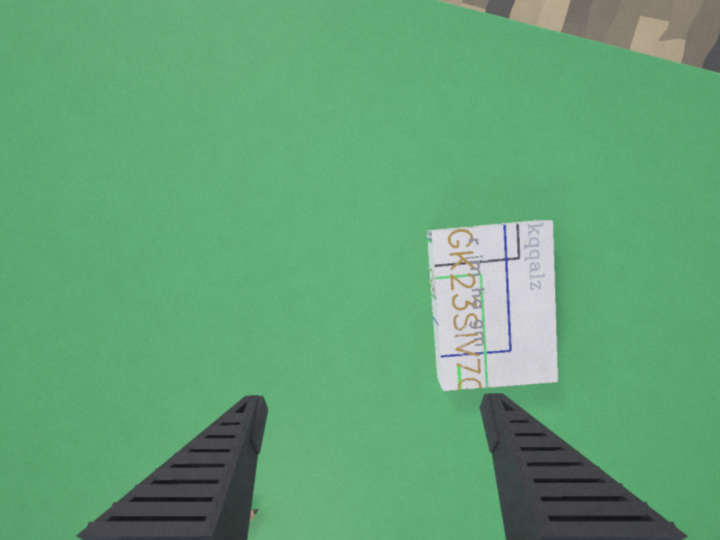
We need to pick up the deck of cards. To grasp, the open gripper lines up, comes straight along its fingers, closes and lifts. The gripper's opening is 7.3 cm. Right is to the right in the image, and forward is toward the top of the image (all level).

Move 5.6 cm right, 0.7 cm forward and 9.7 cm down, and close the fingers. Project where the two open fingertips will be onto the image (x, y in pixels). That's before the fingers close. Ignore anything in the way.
(405, 314) and (531, 312)

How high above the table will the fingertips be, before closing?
0.6 cm

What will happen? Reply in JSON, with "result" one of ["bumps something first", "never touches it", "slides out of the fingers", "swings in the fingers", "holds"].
{"result": "bumps something first"}

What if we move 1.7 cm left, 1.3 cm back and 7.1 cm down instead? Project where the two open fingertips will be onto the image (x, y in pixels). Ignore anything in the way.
(269, 362) and (408, 361)

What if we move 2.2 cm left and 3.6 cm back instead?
(209, 496) and (415, 496)

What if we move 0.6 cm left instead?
(249, 401) and (464, 400)

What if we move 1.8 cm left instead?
(213, 401) and (426, 399)

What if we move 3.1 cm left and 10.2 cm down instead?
(259, 322) and (380, 321)

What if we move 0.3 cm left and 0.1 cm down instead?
(258, 400) and (470, 398)

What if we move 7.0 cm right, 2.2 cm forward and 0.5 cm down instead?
(471, 336) and (689, 333)

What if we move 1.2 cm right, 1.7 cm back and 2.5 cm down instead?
(312, 414) and (491, 413)
